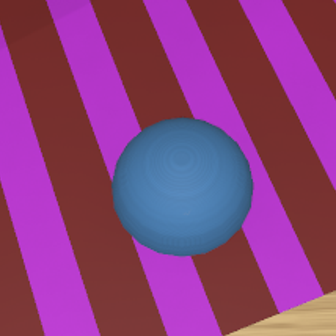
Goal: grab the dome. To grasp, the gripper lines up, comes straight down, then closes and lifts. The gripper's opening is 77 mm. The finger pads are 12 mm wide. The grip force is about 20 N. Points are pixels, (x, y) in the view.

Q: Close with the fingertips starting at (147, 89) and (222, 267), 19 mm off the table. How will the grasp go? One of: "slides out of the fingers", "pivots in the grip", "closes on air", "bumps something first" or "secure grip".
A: slides out of the fingers
